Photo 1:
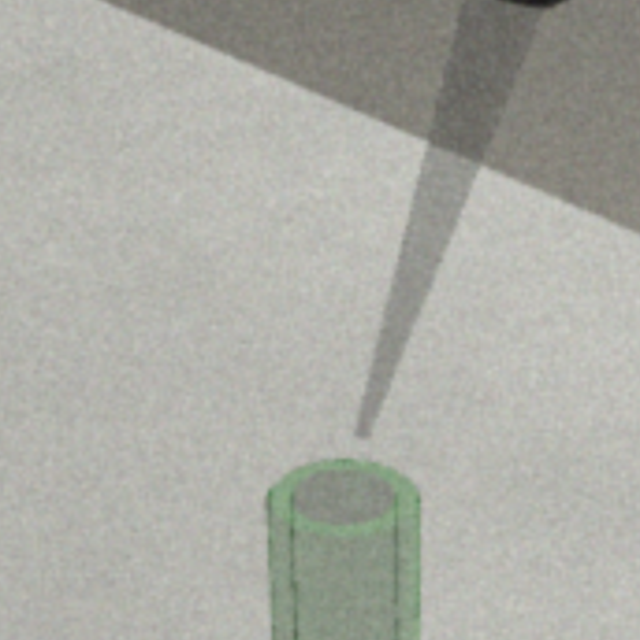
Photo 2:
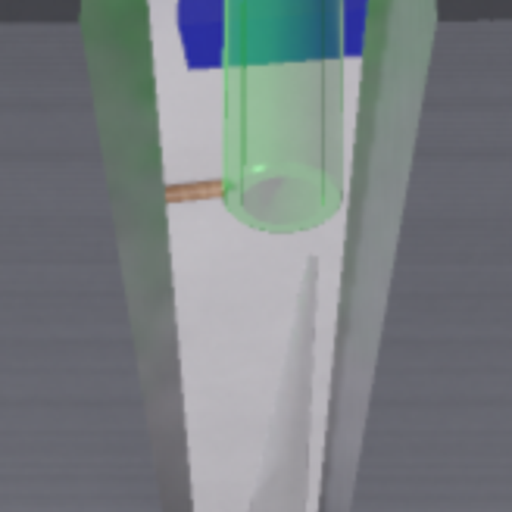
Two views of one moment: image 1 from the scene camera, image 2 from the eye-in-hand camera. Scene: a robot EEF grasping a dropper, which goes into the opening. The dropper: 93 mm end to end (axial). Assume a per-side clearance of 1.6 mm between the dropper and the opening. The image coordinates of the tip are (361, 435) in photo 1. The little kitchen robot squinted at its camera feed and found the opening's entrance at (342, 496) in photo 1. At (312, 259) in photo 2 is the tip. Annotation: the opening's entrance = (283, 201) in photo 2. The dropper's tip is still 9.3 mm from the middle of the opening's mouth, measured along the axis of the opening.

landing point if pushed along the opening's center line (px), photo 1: (362, 516)
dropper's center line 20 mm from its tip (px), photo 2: (295, 381)
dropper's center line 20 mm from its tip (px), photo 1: (422, 249)
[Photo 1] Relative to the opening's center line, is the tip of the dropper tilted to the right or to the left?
left
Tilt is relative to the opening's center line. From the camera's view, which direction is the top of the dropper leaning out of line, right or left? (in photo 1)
Right
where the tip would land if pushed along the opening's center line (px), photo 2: (312, 191)
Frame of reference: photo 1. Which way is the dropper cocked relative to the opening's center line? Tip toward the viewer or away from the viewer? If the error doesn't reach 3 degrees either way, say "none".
toward
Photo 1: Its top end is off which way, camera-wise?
Away from the camera.
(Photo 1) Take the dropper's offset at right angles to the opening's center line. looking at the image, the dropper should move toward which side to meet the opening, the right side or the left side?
the left side
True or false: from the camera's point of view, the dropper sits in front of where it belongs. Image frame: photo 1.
True
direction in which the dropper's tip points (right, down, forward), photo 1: [-0.29, 0.83, 0.48]
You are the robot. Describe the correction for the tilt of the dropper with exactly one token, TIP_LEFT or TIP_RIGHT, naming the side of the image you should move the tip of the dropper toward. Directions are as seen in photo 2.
TIP_LEFT
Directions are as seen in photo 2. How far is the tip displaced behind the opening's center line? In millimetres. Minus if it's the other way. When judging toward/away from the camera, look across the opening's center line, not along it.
-2.1
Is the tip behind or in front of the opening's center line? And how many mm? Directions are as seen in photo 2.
in front, 2.1 mm
